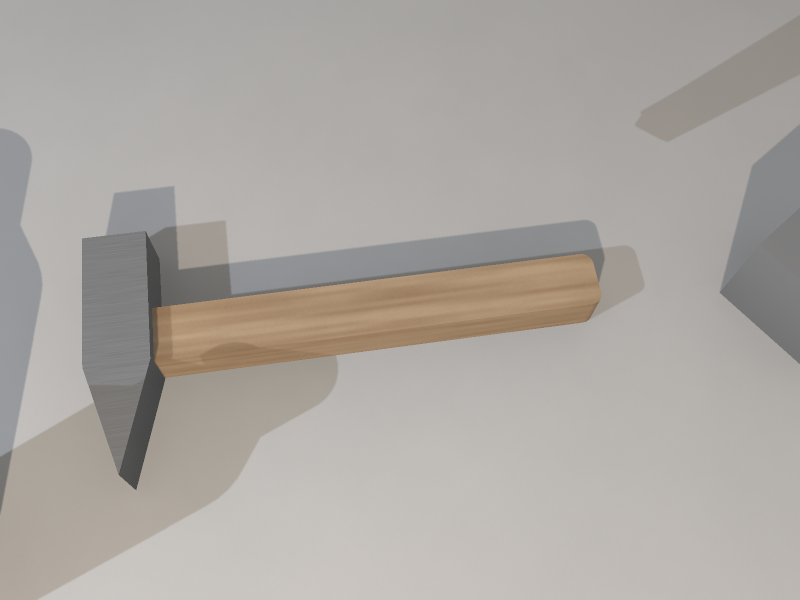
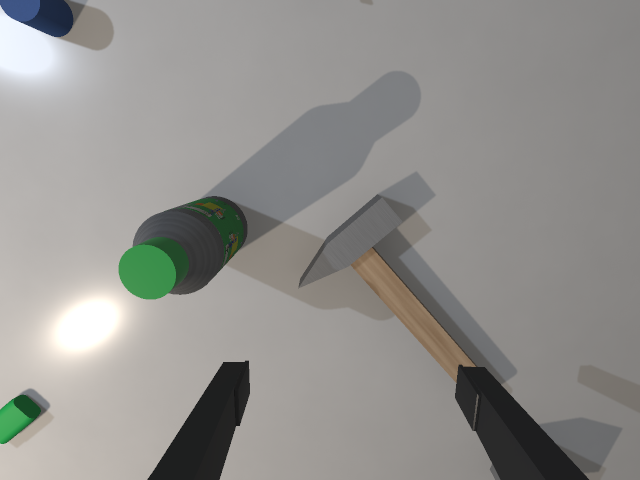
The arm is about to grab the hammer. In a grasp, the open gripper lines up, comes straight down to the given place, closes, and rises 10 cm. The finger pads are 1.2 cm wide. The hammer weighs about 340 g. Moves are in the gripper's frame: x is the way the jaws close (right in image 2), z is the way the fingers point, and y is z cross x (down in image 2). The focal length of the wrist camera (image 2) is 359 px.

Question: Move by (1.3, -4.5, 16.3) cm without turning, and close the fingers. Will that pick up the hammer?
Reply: No.

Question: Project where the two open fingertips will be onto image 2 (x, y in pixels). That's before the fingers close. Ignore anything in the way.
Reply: (311, 190) and (401, 192)
